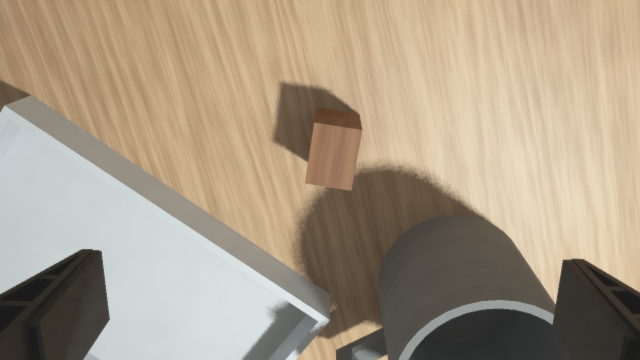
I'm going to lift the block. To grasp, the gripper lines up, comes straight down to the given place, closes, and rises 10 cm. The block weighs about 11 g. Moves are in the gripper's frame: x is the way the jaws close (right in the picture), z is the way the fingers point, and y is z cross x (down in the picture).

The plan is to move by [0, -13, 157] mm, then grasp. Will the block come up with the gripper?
No

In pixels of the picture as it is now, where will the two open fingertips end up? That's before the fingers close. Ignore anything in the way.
[229, 91] and [438, 94]
